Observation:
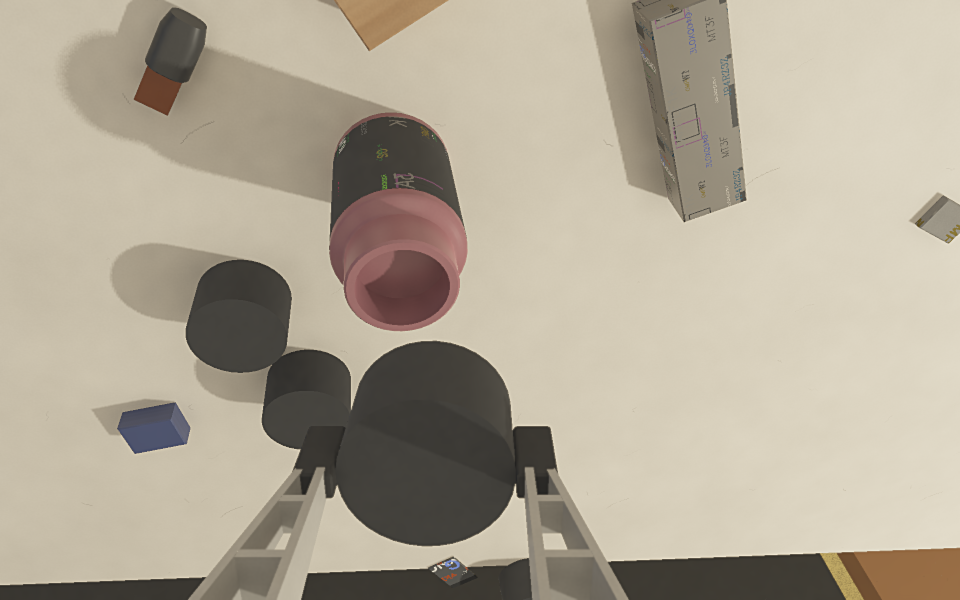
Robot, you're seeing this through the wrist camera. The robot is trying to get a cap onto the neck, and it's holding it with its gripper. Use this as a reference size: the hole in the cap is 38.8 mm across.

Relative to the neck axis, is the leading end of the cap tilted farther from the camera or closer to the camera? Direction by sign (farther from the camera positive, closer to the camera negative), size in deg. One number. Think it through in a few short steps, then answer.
Leading end at [432, 409]
20 mm back along its center line: [428, 453]
If it were straight, that would be at [439, 468]
The difference has a component of 13.3 px closer to the camera
At about 2.57 px/mm, that's 13.3 / 2.57 = 5.2 mm
Its rear end leans asin(5.2 / 20) = 15° that way, so its leading end points farther from the camera
Answer: 15
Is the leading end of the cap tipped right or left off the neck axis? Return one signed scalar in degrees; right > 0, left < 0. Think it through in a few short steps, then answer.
Leading end at [432, 409]
20 mm back along its center line: [428, 453]
If it were straight, that would be at [439, 468]
The difference has a component of 10.1 px left
At about 4.04 px/mm, that's 10.1 / 4.04 = 2.5 mm
Its rear end leans asin(2.5 / 20) = 7° that way, so its leading end points right
Answer: 7
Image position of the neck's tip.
[402, 289]
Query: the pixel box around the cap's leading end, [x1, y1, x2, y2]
[355, 340, 510, 472]
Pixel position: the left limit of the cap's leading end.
[355, 413]
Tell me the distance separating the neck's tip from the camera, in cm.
23.7 cm
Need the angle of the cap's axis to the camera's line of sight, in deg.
33
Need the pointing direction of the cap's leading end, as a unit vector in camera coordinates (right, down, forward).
[0.00, -0.41, 0.91]
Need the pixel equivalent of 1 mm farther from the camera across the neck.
2.4
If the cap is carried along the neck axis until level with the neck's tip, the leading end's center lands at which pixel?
[418, 288]
